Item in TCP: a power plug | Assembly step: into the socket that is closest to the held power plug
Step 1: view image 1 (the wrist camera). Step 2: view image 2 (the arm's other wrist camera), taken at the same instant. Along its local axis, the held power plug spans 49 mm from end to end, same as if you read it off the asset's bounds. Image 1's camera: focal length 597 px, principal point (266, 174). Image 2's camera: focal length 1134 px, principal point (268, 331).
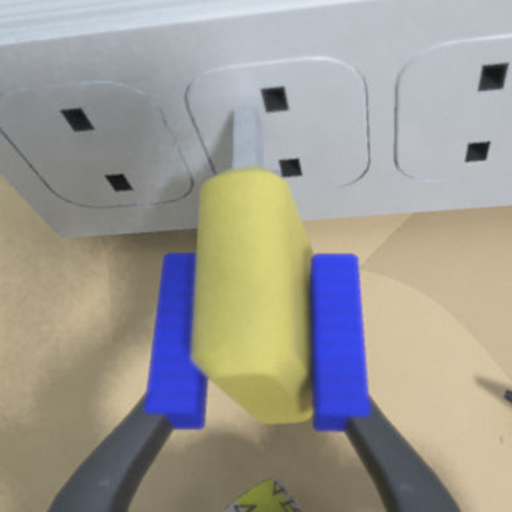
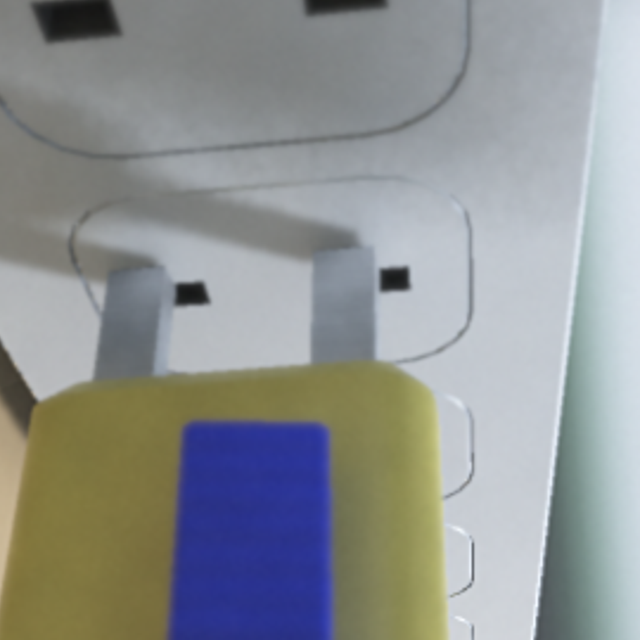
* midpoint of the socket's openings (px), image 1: (283, 136)
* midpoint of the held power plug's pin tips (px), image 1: (262, 149)
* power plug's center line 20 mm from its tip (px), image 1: (263, 237)
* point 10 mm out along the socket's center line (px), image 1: (283, 178)
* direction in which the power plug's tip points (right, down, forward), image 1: [-0.01, -0.83, 0.55]
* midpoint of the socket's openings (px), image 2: (277, 287)
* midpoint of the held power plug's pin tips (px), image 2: (242, 266)
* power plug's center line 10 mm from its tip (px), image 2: (237, 347)
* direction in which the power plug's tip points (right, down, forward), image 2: [0.04, -0.84, 0.54]
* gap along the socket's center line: 0.5 mm
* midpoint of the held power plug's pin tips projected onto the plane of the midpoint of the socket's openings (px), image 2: (242, 263)
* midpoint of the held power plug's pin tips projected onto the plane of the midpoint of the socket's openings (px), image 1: (262, 147)

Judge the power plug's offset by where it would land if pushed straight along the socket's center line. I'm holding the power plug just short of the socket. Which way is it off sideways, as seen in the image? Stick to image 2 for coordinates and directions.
Left.

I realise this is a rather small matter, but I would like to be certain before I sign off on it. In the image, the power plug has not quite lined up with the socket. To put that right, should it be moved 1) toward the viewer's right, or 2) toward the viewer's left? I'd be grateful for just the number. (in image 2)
1

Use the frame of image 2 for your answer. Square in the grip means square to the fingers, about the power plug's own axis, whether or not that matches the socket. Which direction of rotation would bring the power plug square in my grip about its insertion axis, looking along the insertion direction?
Clockwise

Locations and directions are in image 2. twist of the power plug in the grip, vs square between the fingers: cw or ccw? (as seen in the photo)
ccw

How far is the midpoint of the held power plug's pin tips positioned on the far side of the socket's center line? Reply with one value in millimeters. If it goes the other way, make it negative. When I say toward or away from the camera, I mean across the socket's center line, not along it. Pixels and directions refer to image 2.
-4.2

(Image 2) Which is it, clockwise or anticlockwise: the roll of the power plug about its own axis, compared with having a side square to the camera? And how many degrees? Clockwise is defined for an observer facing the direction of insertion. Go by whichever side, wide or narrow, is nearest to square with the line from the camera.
15° anticlockwise

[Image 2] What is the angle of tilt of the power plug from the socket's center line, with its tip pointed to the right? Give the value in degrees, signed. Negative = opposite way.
1

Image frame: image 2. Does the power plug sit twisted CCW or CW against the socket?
It sits twisted 3° CCW.

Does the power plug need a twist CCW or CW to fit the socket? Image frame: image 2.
It needs a 3° twist CW.

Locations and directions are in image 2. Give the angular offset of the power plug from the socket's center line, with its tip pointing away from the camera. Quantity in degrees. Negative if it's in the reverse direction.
-1
